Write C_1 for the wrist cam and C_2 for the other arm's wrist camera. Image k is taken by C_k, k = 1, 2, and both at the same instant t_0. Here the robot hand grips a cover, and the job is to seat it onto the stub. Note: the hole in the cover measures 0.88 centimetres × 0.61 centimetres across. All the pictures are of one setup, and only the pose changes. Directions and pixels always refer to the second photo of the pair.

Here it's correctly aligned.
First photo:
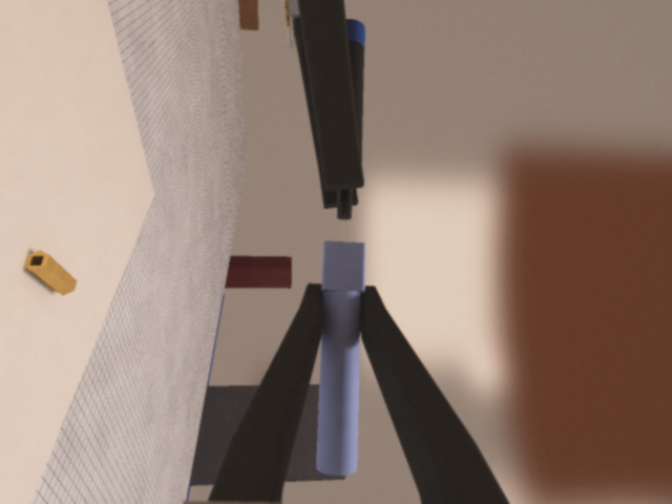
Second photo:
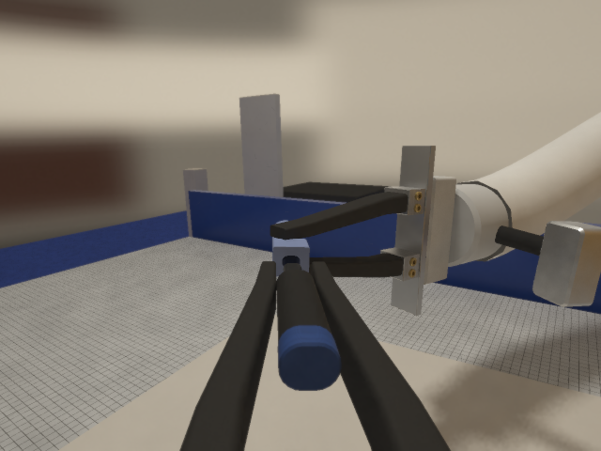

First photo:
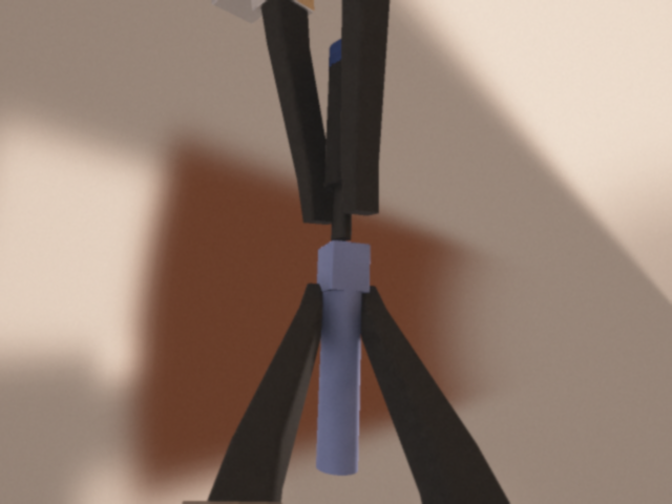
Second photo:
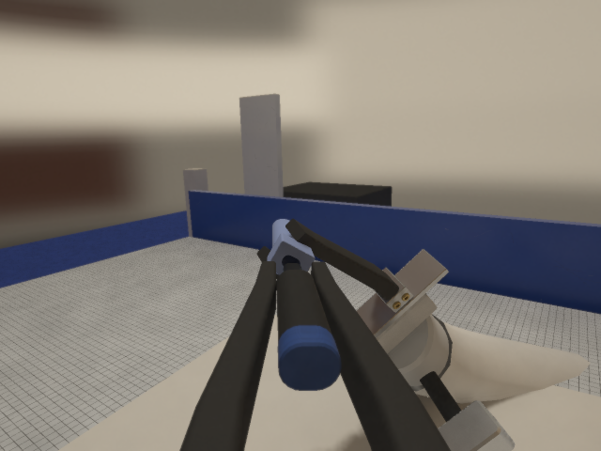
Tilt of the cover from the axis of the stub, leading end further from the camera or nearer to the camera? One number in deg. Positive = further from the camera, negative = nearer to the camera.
0.0
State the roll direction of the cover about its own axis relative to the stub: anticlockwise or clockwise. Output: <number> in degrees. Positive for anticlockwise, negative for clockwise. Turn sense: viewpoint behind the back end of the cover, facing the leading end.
+27.9
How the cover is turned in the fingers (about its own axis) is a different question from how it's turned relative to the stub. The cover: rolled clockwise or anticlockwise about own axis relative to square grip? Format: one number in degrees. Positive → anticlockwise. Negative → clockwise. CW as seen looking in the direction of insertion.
-16.7
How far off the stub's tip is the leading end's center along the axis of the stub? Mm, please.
2 mm
